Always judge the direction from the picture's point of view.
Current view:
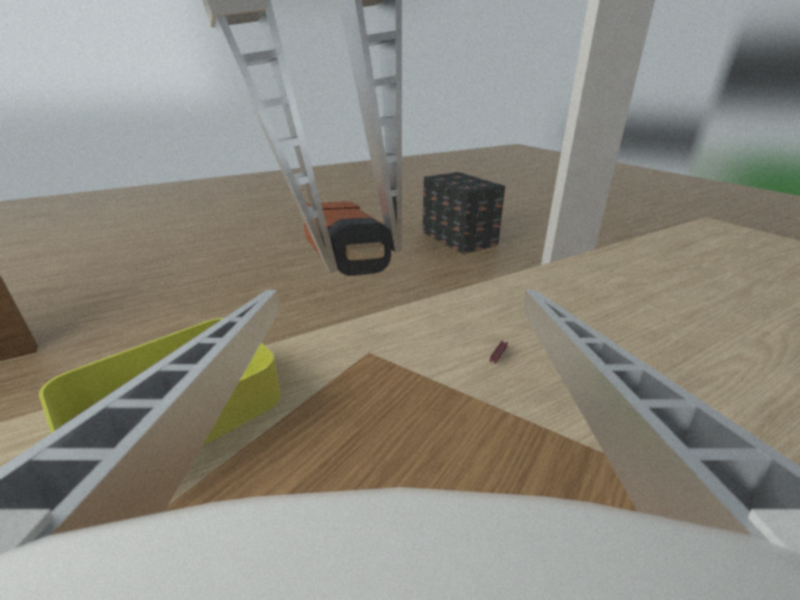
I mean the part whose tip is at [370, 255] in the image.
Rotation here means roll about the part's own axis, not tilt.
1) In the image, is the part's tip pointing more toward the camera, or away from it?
toward
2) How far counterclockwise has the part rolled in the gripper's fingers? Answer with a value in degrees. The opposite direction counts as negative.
-12.2
